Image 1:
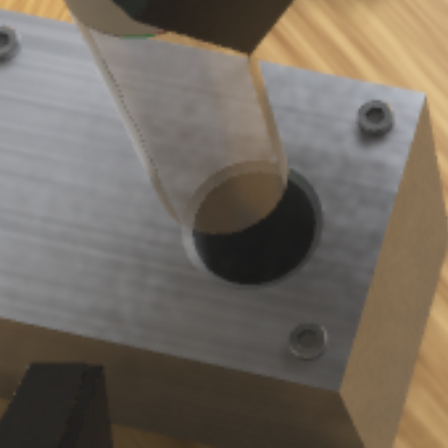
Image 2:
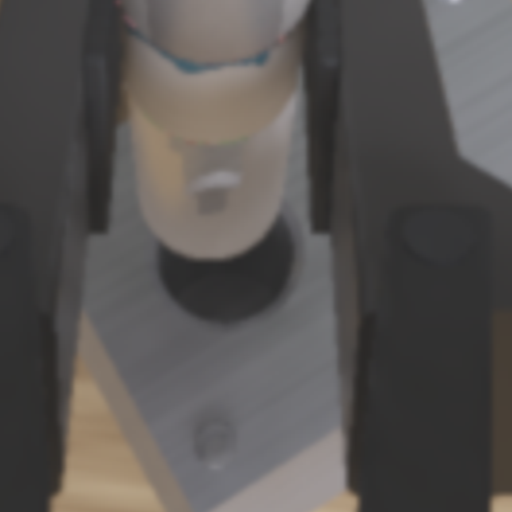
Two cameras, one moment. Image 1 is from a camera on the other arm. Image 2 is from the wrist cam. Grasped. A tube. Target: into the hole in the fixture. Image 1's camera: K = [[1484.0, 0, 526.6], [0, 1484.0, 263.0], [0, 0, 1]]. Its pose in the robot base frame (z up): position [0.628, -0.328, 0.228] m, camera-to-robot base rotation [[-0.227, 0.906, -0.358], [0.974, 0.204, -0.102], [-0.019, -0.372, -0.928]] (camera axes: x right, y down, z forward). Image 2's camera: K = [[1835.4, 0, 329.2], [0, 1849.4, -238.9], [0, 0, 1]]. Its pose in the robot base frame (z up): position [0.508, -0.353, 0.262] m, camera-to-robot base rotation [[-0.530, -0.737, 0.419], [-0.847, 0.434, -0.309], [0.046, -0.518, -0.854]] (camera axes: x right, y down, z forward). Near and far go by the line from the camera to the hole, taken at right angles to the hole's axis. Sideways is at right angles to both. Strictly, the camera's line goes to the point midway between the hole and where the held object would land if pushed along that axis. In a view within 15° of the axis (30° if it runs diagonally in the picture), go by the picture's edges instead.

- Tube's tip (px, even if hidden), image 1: (223, 178)
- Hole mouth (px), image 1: (252, 224)
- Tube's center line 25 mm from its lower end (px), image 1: (180, 66)
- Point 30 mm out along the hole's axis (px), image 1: (201, 118)
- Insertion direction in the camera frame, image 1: [0.02, 0.37, 0.93]
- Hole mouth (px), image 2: (225, 250)
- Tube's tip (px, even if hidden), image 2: (210, 188)
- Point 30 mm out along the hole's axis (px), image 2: (224, 163)
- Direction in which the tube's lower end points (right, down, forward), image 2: [-0.06, 0.47, 0.88]
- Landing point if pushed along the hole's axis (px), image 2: (212, 238)
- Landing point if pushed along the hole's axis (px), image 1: (253, 238)

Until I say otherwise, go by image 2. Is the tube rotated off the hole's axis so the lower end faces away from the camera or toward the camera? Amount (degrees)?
Away, 3 degrees

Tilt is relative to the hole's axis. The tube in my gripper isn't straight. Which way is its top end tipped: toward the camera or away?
Toward the camera.

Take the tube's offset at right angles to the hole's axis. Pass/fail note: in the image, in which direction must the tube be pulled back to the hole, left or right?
Right

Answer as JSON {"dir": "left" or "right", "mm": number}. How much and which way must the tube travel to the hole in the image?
{"dir": "right", "mm": 1.5}

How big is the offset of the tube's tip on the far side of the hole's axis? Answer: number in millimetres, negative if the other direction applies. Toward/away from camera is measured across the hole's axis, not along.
1.4

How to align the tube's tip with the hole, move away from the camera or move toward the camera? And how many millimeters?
Toward, 1.4 mm

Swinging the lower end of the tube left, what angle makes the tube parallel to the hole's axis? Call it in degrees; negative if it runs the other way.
-1

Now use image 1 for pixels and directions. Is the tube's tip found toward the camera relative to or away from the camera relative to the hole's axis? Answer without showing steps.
Toward

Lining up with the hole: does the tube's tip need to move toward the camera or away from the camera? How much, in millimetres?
Away, 1.9 mm
